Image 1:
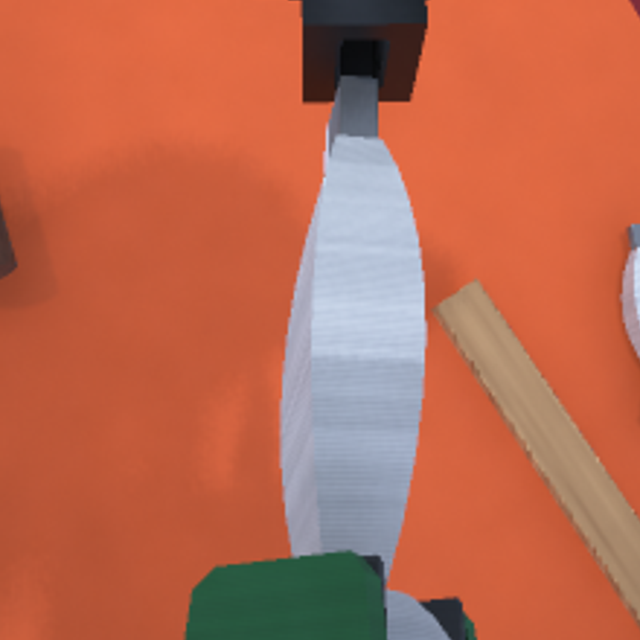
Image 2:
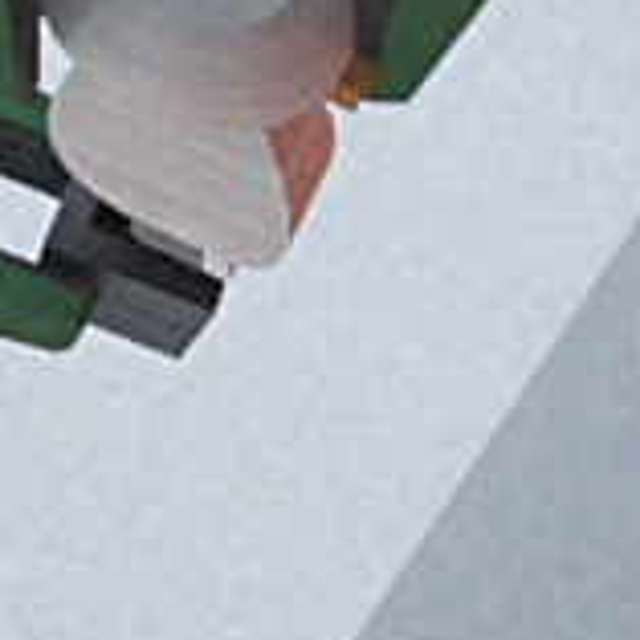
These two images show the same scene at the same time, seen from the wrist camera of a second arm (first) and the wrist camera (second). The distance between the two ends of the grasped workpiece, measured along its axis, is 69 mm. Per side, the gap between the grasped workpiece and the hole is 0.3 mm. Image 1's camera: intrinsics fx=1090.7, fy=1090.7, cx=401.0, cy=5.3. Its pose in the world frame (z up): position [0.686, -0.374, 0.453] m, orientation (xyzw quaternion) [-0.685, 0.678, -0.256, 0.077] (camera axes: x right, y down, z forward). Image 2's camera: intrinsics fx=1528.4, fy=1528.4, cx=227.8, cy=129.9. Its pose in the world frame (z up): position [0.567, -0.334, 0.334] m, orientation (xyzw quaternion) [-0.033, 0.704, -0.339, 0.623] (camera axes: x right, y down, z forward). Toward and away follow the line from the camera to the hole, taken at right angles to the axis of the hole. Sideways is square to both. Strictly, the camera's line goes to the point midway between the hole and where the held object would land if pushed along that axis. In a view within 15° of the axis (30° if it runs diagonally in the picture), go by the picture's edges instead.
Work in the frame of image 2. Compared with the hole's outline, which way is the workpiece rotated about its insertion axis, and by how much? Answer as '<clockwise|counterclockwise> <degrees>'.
clockwise 7
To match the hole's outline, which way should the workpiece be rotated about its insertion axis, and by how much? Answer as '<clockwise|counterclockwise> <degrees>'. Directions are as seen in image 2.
counterclockwise 7
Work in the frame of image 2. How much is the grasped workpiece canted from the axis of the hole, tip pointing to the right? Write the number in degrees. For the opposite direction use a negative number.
+10
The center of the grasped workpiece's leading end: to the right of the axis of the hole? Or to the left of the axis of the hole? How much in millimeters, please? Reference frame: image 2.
5.1 mm right
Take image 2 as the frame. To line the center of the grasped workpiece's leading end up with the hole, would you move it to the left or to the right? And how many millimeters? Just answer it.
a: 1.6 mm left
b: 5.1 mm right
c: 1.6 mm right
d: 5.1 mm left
d
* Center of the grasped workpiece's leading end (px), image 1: (350, 104)
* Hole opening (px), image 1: (360, 66)
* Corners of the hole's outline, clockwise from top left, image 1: (341, 41), (385, 41), (378, 88), (338, 88)
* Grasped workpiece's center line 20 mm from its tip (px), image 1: (348, 257)
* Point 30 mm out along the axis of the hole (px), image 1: (370, 324)
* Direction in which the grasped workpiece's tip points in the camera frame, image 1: [-0.02, -0.79, 0.62]
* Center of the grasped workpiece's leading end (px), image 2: (189, 244)
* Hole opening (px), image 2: (149, 228)
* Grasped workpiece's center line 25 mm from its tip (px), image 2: (191, 165)
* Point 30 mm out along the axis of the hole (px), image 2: (199, 135)
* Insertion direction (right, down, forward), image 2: [-0.22, 0.38, 0.90]
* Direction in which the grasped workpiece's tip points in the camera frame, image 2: [-0.03, 0.40, 0.92]
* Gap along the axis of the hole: 2.8 mm
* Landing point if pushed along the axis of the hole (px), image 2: (184, 251)
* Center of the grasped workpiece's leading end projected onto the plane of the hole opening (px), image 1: (350, 83)
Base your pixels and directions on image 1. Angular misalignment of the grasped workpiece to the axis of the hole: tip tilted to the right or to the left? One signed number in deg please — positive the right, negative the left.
+2
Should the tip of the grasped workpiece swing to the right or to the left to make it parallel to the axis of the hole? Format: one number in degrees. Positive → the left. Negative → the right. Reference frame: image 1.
+2
